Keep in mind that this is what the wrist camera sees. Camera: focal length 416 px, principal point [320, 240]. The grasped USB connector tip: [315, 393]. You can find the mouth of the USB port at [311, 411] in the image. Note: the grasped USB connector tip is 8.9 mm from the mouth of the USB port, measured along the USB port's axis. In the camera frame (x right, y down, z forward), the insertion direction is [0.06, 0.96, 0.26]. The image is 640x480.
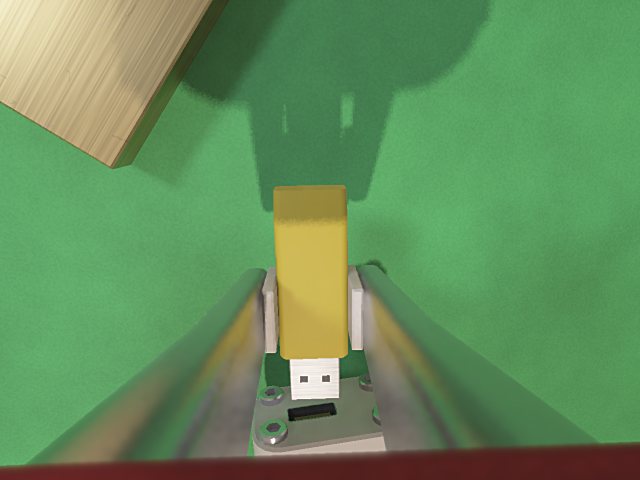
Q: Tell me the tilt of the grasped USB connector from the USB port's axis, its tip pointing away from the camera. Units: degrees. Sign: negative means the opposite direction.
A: -0.1

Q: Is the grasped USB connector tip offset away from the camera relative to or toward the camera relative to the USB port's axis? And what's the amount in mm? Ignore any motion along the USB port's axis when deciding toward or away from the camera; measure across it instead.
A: Toward, 5 mm

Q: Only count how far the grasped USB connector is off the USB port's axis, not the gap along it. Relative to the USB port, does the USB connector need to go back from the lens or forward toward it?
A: Back from the lens, 5 mm.

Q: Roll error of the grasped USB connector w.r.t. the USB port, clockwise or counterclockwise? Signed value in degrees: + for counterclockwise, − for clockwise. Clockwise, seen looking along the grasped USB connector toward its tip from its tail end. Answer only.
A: -7.0

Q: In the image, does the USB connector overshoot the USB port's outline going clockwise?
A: Yes.

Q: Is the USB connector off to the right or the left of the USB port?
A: It's off to the right.

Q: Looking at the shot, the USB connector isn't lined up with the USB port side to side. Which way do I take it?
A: Left

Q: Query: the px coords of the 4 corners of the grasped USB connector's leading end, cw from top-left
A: [291, 389], [338, 387], [339, 398], [290, 400]

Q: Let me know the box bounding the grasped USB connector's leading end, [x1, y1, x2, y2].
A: [290, 387, 339, 400]

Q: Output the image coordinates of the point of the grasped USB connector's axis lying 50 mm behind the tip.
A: [309, 195]

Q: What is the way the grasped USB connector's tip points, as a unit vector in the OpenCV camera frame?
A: [0.02, 0.97, 0.25]

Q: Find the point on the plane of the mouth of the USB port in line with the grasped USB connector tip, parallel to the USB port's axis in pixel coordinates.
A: [317, 424]
